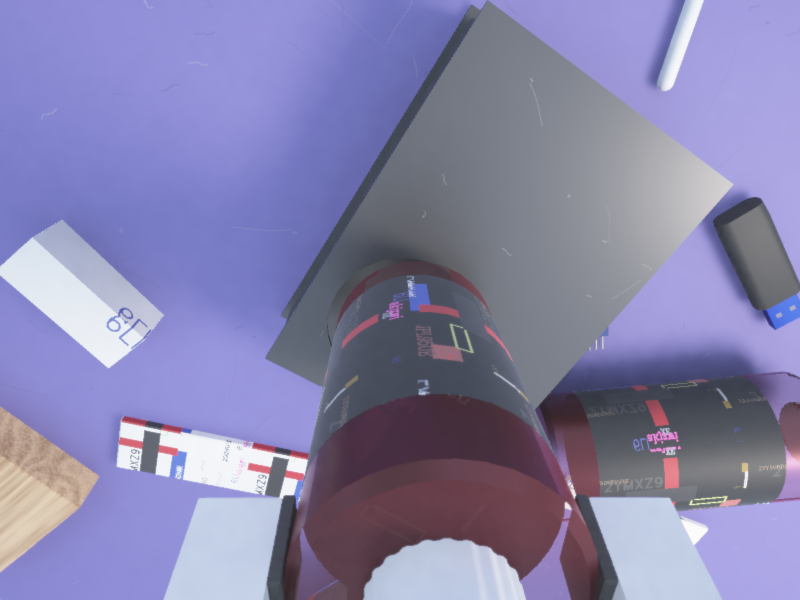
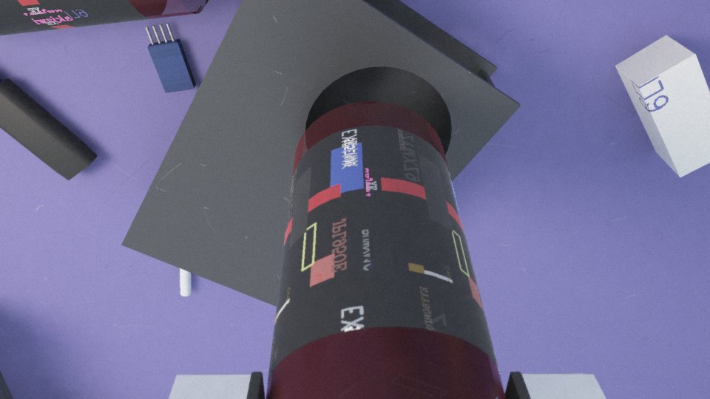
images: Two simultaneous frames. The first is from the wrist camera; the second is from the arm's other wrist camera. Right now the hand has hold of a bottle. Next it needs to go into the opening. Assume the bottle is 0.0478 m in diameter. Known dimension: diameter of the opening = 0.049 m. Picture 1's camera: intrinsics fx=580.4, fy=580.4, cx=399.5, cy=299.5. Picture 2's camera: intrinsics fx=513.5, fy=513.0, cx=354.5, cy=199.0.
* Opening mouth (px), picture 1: (402, 328)
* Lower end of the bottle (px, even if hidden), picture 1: (414, 333)
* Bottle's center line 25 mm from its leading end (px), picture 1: (418, 371)
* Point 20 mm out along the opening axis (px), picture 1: (403, 360)
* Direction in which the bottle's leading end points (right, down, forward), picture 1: [-0.02, -0.35, 0.94]
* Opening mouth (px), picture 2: (378, 136)
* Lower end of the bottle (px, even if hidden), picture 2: (369, 162)
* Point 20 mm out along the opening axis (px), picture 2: (382, 169)
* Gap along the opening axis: 1.06 cm
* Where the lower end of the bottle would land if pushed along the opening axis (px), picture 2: (367, 146)
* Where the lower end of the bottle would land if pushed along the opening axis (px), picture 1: (412, 318)

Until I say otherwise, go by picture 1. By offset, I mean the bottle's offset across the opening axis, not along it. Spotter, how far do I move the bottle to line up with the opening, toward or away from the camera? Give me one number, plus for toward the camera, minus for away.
-3.4 mm

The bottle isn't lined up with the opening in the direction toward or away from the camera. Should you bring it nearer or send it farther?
Farther

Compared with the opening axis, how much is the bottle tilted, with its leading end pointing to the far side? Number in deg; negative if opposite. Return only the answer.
5

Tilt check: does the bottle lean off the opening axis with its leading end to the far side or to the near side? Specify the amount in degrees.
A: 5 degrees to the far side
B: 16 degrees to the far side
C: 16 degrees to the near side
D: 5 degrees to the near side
A

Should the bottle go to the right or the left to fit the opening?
It should go to the left.

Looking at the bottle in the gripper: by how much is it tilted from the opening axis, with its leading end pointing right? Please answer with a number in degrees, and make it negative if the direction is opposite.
0

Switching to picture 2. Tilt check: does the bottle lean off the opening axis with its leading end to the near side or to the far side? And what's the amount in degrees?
5 degrees to the near side

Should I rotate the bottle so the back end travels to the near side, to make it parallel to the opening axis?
Yes
